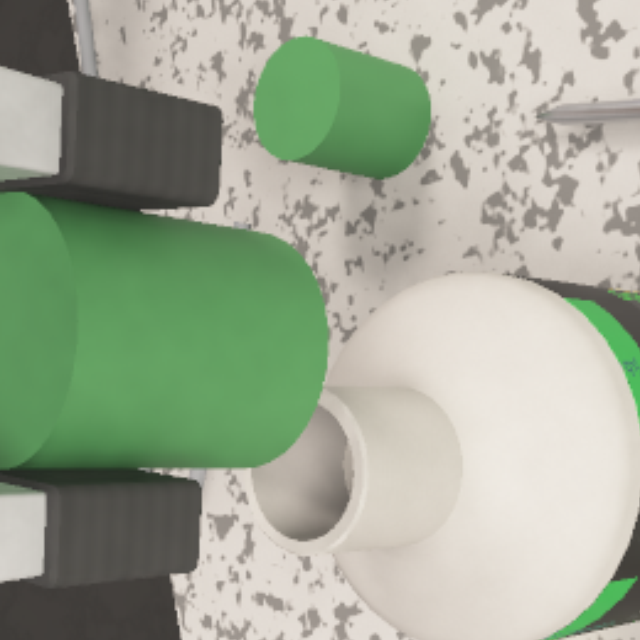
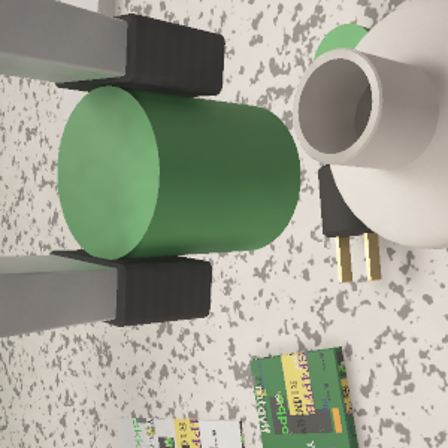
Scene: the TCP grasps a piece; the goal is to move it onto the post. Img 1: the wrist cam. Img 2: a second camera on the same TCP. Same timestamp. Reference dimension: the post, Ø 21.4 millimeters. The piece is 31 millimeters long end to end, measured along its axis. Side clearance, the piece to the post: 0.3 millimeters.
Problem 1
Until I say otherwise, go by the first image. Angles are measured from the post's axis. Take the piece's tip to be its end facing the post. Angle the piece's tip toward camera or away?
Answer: away

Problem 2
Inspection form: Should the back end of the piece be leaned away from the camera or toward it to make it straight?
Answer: The back end should be leaned 2° toward the camera.

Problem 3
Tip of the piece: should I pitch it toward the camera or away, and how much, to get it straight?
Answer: Away, 2°

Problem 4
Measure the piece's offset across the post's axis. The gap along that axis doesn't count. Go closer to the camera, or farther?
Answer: Farther.

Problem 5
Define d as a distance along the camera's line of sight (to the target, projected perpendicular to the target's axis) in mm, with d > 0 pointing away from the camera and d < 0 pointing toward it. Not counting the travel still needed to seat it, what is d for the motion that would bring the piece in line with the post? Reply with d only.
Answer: 6.8

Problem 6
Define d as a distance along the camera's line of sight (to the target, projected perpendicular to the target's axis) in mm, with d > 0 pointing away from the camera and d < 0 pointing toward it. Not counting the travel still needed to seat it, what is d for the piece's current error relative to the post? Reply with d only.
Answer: -6.8

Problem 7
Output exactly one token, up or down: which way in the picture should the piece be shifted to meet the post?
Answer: down

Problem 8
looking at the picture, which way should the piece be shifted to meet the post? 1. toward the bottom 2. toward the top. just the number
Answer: 1
